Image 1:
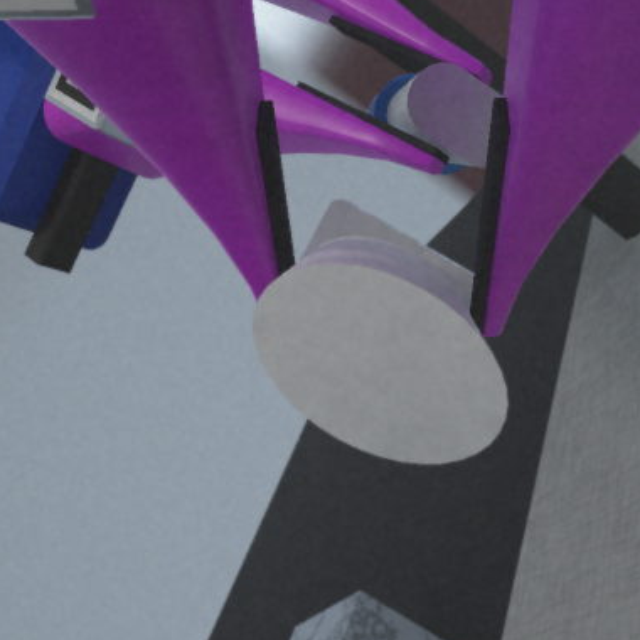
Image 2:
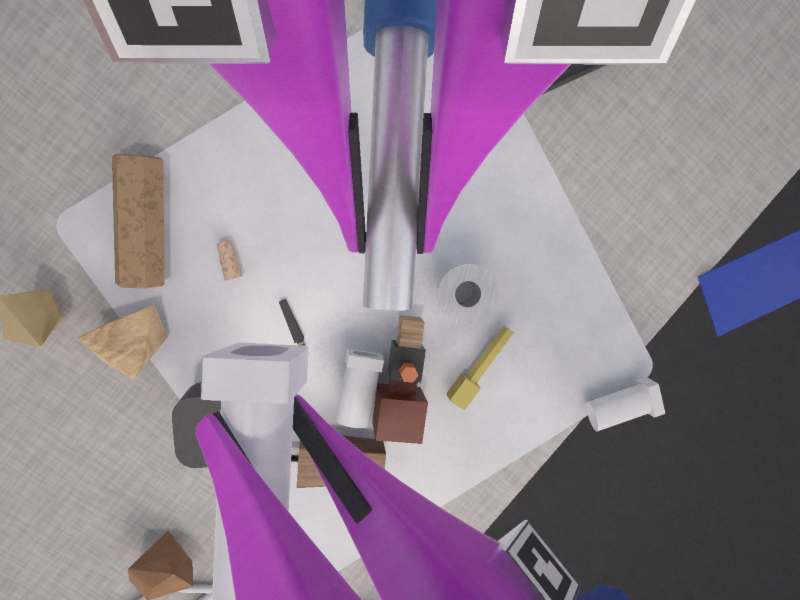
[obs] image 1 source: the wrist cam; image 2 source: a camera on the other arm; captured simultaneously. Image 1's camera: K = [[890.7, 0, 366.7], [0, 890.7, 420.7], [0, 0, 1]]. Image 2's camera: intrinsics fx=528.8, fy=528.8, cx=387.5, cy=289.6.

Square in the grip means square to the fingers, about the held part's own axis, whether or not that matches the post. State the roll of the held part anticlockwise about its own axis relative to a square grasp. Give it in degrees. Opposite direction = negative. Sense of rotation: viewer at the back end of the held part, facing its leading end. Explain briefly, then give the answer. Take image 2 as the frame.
Across its leading end, its midline runs from (221, 348) to (300, 352)
Square in the fingers, that would run from (232, 346) to (292, 354)
So it's rolled about 30° clockwise
Answer: -30
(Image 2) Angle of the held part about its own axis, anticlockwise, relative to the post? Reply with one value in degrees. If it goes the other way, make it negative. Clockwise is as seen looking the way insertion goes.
3
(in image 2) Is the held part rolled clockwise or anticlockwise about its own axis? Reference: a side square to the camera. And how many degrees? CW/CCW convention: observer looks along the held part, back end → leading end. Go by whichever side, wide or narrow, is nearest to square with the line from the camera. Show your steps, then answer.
Across its leading end, its midline runs from (221, 348) to (300, 352)
Square to the camera, that would run from (219, 349) to (301, 351)
So it's rolled about 13° anticlockwise
Answer: anticlockwise, 13°
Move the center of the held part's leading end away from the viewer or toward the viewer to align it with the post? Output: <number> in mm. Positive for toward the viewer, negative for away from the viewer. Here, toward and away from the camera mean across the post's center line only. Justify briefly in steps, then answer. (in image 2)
Leading end at (261, 350), post at (387, 304)
Gap along the axis ≈ 11.4 mm
Pushed straight on, it lands at (262, 297)
Its miss has a component of 2.5 px away from the viewer
Scale that way ≈ 0.53 px/mm
Offset = 2.5 / 0.53 = 4.7 mm
Answer: 4.7
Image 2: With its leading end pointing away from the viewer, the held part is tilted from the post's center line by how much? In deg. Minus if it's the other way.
4
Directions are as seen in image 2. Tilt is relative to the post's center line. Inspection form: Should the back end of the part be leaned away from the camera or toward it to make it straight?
The back end should be leaned 4° away from the camera.
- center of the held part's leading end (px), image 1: (386, 295)
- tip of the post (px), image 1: (465, 116)
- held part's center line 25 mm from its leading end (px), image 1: (384, 322)
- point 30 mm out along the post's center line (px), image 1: (502, 107)
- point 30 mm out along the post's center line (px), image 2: (379, 443)
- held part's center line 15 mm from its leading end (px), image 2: (257, 419)
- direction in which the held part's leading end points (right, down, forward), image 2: [0.05, -1.00, -0.01]
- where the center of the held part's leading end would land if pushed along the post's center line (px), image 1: (382, 283)
